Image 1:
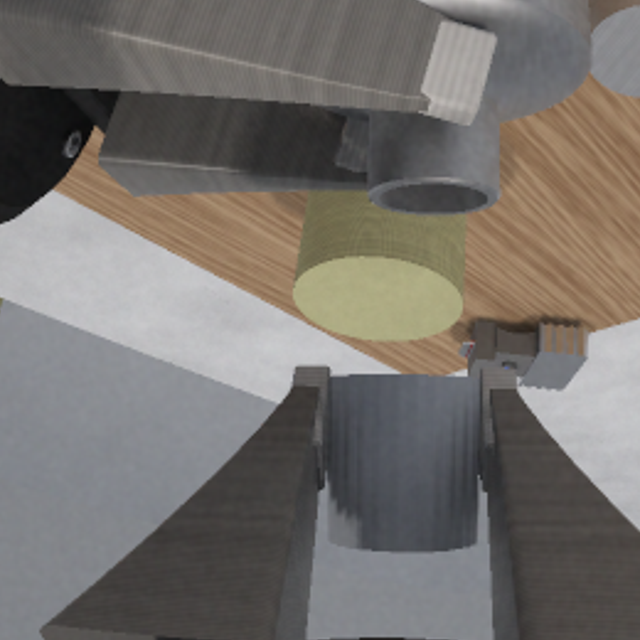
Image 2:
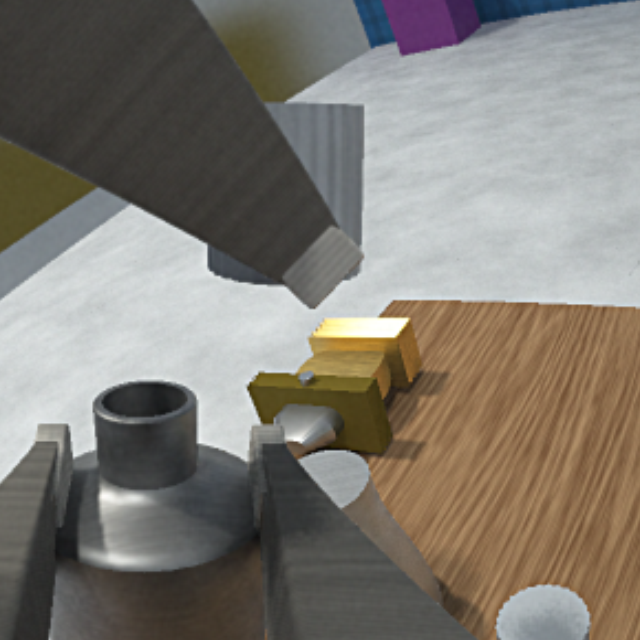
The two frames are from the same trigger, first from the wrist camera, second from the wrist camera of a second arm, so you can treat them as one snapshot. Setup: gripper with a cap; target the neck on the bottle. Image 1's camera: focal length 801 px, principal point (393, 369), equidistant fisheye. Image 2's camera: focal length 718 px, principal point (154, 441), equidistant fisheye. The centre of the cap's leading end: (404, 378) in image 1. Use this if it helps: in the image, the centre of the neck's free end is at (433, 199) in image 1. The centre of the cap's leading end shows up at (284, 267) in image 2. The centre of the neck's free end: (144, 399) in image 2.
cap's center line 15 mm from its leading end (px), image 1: (403, 471)
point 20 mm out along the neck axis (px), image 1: (432, 345)
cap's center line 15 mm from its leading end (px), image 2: (284, 173)
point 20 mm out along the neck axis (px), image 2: (138, 286)
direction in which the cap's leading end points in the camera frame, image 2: [0.05, 0.89, 0.45]
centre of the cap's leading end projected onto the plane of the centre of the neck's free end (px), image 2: (281, 399)
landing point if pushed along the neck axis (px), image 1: (406, 237)

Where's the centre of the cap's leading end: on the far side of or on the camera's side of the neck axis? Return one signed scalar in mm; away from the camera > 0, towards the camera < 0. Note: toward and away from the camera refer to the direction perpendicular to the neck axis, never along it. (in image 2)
-1

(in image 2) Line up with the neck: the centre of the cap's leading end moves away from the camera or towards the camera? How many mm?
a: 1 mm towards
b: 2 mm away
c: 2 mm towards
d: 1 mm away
d
